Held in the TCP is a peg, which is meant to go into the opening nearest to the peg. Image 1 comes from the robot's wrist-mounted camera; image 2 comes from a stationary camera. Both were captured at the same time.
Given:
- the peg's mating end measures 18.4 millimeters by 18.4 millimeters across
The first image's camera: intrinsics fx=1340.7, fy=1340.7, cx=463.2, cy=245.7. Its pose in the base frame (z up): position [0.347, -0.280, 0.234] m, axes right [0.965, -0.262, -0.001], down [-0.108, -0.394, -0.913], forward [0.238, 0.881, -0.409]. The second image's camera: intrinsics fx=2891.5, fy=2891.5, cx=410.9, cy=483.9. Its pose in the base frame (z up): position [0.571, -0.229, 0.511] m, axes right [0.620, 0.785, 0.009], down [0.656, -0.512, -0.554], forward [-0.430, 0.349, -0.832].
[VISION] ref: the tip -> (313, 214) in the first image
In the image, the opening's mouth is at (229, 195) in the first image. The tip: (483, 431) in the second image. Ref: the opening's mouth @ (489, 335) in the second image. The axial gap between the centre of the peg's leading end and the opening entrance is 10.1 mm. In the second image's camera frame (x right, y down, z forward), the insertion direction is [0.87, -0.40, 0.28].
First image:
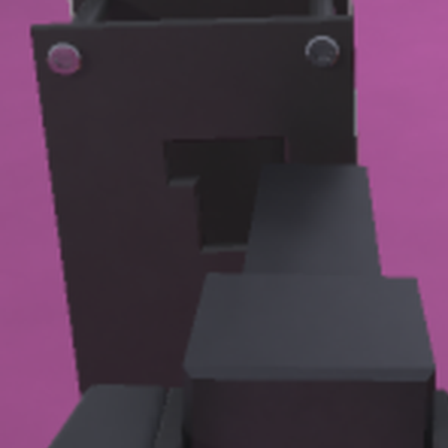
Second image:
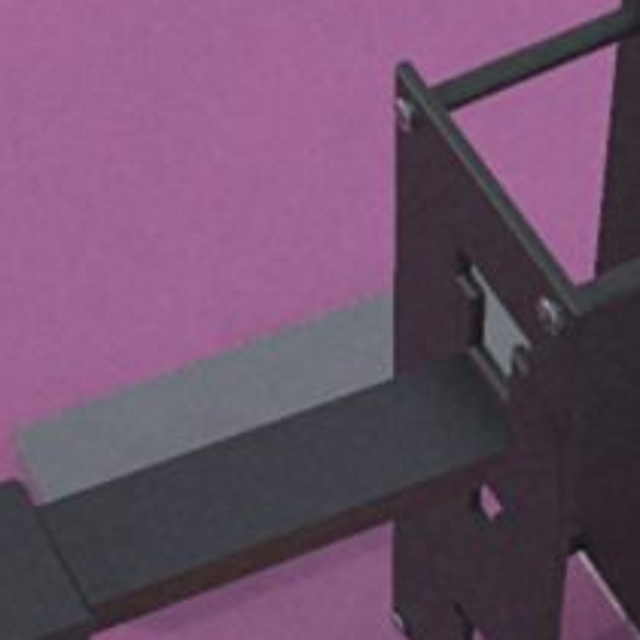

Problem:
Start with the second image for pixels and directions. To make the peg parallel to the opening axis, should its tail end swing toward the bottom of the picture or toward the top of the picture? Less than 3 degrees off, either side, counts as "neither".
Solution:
down
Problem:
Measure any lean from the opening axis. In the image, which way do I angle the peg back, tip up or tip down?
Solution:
Tip up
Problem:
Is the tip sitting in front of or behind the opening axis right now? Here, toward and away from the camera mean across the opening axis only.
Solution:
in front
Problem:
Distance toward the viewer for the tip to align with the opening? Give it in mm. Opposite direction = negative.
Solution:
-7.8
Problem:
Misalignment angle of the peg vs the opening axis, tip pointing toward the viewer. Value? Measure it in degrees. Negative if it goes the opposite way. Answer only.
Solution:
-6.0
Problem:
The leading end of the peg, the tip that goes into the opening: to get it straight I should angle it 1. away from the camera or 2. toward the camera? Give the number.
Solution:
2
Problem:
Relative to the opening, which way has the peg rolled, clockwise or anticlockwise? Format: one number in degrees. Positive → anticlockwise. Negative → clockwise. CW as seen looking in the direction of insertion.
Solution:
-3.8
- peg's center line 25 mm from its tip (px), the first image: (313, 256)
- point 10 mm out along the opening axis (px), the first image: (226, 216)
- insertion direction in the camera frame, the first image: [-0.10, -0.41, 0.91]
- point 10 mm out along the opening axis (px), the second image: (435, 359)
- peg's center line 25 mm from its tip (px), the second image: (342, 483)
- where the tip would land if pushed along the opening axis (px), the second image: (538, 405)
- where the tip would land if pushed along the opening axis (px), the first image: (313, 193)
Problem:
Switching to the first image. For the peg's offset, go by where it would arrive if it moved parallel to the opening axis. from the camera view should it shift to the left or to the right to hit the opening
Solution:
to the left
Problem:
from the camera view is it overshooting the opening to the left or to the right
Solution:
to the right
